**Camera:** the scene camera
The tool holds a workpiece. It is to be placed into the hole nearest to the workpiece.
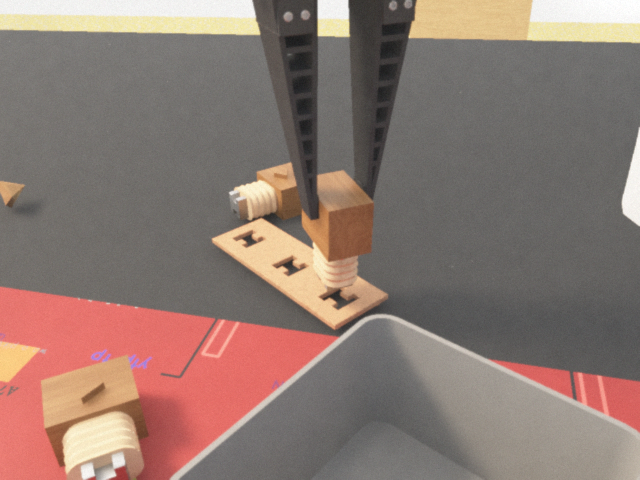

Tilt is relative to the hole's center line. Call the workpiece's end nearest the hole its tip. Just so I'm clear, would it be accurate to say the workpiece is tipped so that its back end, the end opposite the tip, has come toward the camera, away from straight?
Yes
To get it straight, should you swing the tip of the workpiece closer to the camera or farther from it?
closer
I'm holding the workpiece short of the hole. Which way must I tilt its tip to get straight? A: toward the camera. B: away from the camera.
A
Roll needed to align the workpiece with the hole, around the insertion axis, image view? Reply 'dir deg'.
ccw 19
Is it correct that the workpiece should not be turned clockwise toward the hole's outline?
Yes
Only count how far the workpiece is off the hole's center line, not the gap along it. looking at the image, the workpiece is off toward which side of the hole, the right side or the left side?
the left side
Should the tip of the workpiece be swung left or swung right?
It should be swung right.
